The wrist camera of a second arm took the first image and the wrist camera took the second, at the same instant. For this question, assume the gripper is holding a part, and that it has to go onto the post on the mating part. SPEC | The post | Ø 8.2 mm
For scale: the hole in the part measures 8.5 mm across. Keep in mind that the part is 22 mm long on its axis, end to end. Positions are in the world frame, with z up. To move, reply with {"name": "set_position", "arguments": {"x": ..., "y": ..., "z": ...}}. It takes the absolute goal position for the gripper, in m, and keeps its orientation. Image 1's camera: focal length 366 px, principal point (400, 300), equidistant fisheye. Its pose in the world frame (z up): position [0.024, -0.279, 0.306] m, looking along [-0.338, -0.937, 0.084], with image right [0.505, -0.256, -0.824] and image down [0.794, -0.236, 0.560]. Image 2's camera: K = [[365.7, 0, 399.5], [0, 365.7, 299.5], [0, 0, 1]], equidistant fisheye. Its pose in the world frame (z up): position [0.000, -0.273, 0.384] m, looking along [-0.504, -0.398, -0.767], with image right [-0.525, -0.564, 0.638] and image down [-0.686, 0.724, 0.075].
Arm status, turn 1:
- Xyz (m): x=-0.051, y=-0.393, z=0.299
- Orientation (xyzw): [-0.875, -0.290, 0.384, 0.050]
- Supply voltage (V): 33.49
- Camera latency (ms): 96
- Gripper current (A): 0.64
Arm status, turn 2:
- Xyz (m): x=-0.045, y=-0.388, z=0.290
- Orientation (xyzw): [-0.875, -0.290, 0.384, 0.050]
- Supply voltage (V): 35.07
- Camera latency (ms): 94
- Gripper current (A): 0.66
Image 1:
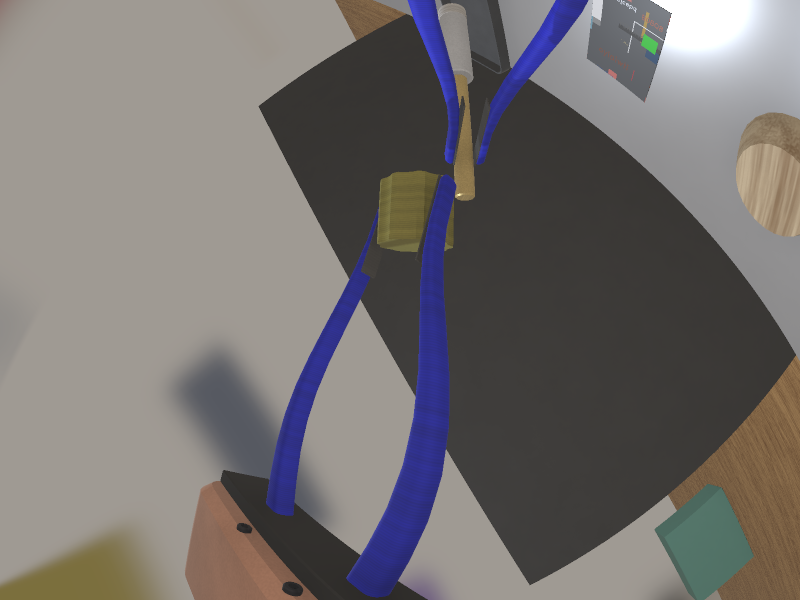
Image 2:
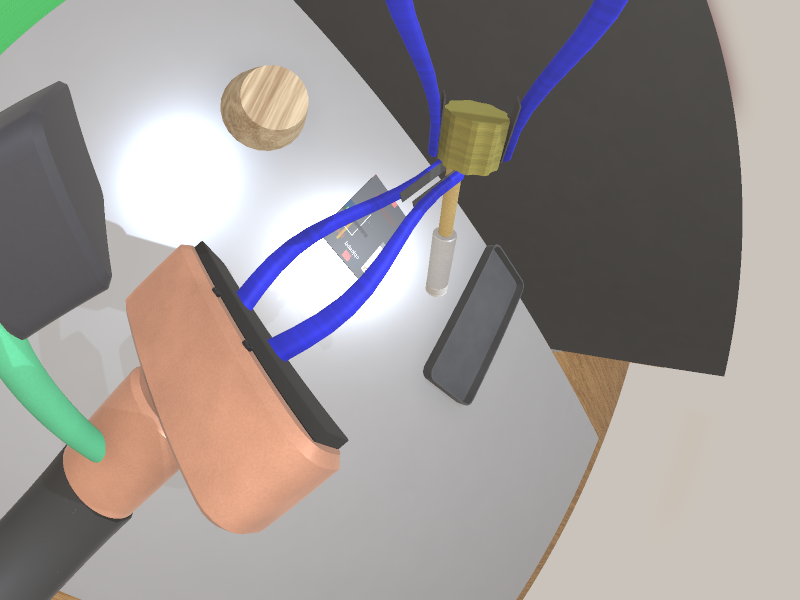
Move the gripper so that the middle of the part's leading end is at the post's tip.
{"name": "set_position", "arguments": {"x": -0.041, "y": -0.409, "z": 0.275}}
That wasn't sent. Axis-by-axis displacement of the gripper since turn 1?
x=0.006, y=0.005, z=-0.009
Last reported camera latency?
94 ms
